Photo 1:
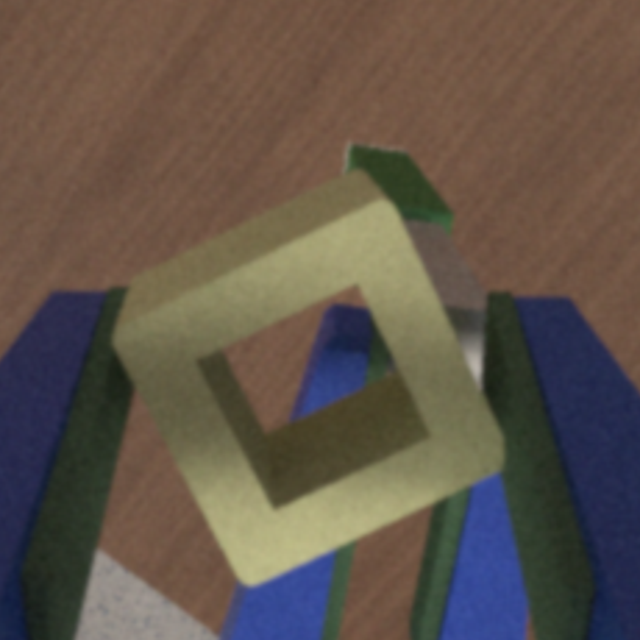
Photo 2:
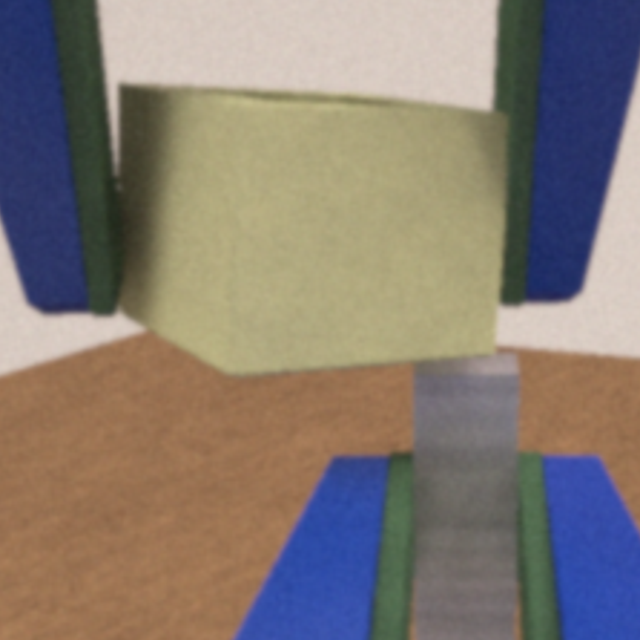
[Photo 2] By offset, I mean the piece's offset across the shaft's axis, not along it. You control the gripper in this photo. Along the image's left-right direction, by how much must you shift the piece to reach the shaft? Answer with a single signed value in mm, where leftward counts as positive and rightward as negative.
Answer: -13 mm
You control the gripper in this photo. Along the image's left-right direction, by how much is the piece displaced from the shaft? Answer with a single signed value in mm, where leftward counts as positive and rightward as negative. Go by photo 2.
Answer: +13 mm
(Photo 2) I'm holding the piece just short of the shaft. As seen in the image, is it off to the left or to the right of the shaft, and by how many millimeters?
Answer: To the left, 13 mm
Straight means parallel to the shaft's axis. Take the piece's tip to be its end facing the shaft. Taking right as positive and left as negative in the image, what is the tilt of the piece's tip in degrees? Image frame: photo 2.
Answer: -4°
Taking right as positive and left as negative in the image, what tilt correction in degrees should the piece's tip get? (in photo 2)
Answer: 4°
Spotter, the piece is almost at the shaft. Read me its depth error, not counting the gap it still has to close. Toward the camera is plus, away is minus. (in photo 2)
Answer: -1 mm
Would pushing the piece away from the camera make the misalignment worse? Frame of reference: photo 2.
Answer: Yes
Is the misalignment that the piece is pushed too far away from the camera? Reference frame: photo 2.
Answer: Yes
